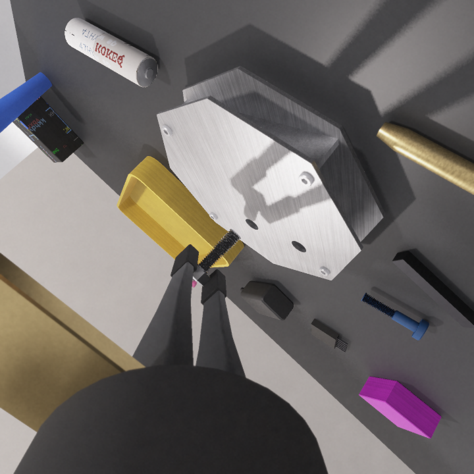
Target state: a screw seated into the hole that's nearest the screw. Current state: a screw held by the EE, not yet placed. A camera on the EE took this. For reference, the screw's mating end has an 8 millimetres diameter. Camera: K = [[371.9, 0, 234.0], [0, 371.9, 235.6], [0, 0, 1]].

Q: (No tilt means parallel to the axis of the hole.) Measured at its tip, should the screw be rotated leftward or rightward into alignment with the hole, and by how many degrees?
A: Leftward, 4°
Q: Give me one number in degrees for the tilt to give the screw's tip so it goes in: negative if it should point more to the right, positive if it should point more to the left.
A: +4°
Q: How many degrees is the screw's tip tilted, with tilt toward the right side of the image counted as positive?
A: 4°
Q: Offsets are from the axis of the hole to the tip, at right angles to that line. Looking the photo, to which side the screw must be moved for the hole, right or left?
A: Right
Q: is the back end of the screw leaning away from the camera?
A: yes
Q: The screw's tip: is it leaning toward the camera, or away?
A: toward
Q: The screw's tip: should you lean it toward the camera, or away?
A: away
